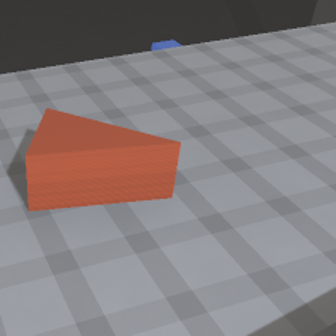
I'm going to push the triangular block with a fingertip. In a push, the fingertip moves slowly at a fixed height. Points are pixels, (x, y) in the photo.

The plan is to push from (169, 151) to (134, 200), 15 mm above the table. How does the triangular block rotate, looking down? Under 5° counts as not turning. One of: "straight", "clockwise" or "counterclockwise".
clockwise
